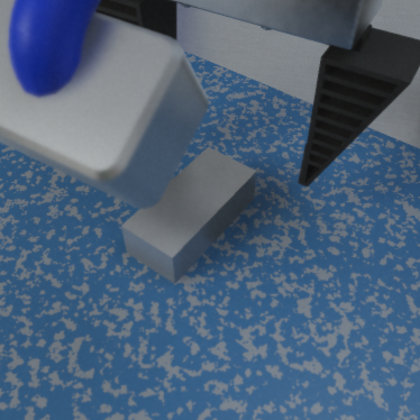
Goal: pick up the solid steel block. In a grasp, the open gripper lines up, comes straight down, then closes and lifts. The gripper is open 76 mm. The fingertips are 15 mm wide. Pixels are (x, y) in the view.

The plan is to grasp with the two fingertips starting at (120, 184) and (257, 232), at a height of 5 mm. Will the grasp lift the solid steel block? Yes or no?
Yes
